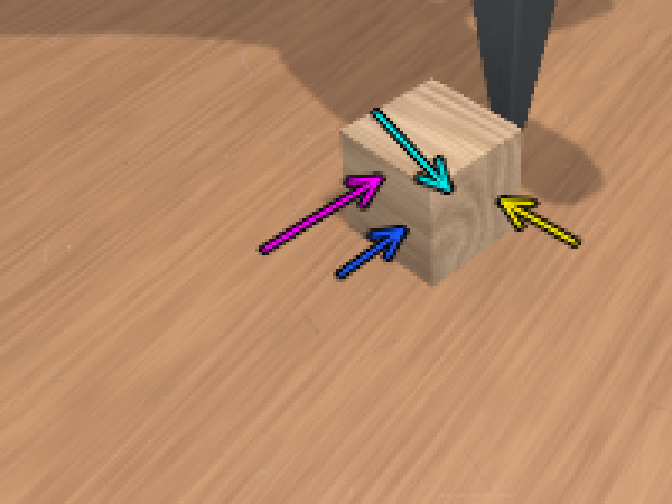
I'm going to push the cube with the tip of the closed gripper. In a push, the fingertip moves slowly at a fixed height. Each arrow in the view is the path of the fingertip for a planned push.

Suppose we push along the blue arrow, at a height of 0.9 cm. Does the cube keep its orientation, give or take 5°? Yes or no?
Yes
